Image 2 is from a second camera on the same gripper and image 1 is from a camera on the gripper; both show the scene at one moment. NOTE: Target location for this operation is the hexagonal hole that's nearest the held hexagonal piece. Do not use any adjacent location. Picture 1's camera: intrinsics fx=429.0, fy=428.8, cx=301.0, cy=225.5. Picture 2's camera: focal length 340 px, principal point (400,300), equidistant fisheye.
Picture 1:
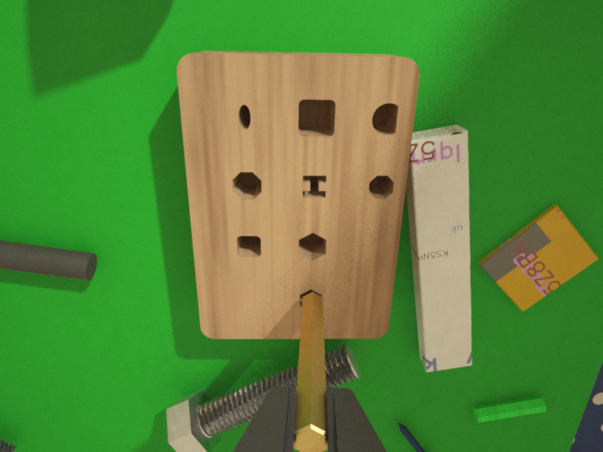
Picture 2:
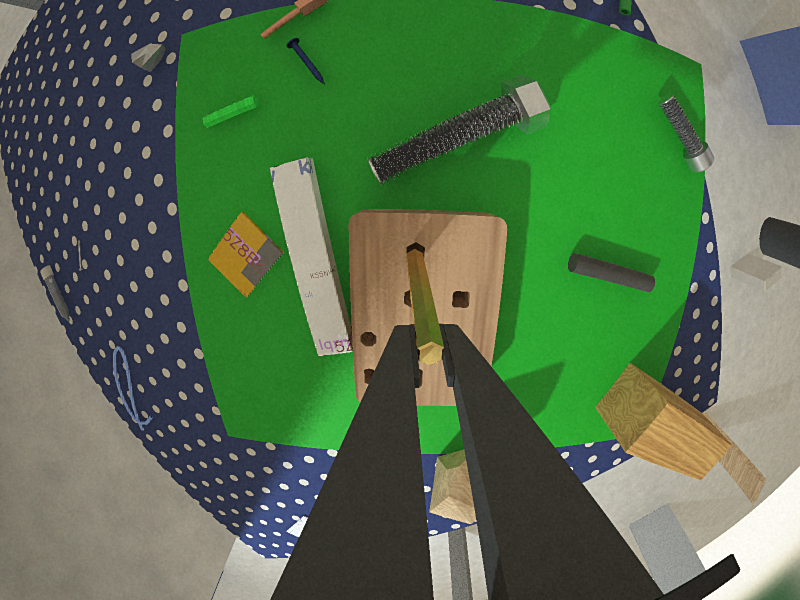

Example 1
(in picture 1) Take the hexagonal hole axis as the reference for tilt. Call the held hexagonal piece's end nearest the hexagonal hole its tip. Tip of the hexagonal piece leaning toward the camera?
No
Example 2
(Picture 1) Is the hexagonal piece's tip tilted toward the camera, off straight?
No.
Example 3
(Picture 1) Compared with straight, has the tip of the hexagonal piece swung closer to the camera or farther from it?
farther
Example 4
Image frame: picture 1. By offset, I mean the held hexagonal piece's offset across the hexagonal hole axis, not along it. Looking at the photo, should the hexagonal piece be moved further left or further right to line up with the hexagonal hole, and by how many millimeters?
Further left, 0.8 mm
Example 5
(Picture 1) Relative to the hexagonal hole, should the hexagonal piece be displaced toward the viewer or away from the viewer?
Away from the viewer
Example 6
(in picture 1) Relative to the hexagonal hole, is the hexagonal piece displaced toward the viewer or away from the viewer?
Toward the viewer
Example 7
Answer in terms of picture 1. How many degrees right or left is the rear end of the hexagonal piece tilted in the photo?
3° left.
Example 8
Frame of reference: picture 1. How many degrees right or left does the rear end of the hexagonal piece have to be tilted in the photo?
3° right.
